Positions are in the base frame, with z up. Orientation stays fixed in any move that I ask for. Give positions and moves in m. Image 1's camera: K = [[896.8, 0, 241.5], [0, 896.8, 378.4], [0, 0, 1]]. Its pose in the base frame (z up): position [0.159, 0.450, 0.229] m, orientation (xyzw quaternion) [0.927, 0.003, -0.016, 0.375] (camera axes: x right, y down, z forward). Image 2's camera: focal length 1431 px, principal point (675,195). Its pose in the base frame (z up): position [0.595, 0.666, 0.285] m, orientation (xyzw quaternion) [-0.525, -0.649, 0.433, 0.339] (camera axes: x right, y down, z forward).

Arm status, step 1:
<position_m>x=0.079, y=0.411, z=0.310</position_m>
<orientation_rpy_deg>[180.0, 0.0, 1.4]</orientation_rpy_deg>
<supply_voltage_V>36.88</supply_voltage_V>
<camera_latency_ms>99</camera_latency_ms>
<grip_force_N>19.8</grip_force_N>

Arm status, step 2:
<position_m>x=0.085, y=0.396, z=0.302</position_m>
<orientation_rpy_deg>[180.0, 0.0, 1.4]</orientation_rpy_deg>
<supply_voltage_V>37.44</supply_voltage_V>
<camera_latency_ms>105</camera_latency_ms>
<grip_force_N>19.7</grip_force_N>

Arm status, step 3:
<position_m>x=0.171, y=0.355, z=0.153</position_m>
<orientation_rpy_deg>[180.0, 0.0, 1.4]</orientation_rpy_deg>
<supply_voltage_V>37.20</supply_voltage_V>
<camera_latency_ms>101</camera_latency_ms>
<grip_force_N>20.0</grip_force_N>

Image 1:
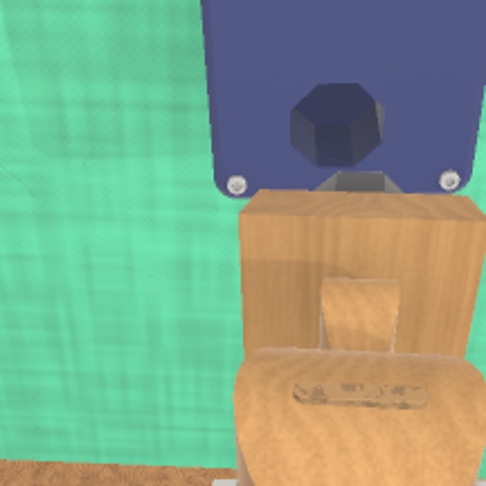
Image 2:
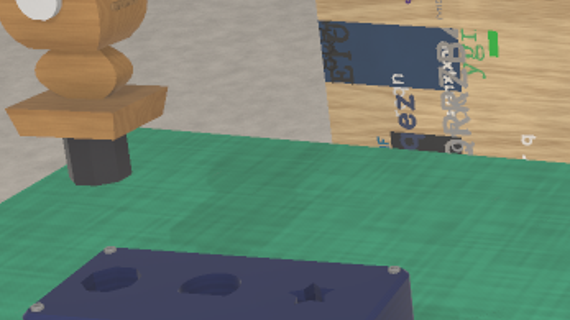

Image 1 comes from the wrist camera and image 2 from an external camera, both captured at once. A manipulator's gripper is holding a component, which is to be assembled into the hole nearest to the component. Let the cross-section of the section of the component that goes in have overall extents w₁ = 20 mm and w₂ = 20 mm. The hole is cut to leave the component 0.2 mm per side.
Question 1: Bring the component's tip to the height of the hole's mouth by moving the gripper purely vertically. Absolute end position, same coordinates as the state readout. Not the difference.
x=0.171, y=0.355, z=0.111
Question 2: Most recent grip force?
20.0 N
